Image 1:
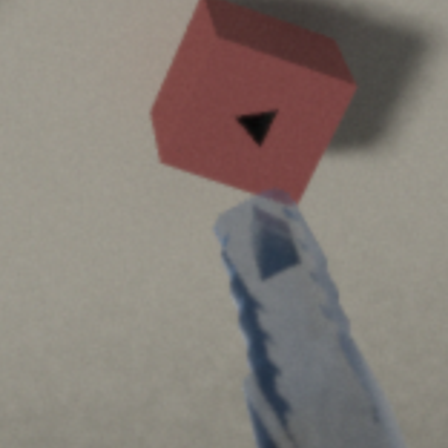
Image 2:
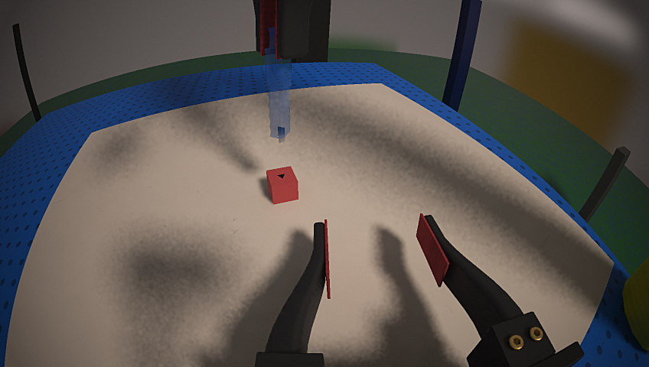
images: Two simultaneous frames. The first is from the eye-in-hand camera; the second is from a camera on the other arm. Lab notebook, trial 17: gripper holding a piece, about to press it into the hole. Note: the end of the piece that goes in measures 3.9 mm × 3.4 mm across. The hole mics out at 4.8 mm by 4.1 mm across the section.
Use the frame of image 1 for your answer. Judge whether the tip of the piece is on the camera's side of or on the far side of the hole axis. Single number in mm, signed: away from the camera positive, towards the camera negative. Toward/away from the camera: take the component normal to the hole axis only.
-2.0
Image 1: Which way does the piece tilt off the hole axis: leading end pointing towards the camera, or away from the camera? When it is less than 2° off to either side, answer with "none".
none
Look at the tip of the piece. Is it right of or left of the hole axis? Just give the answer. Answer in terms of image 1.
left
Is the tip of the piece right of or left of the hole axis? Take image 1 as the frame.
left
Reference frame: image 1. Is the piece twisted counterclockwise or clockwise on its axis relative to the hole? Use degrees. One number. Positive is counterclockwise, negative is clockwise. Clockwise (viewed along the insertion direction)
-40
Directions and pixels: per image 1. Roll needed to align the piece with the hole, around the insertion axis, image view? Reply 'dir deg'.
ccw 40
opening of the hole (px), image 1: (257, 125)
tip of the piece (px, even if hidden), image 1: (263, 222)
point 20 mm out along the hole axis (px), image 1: (286, 210)
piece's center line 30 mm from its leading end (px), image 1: (319, 401)
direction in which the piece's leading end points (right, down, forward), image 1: [-0.02, -0.47, 0.88]
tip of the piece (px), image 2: (280, 141)
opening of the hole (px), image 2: (281, 175)
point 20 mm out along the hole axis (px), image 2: (279, 145)
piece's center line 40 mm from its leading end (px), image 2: (278, 64)
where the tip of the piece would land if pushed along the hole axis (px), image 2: (282, 179)
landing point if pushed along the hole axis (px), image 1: (230, 115)
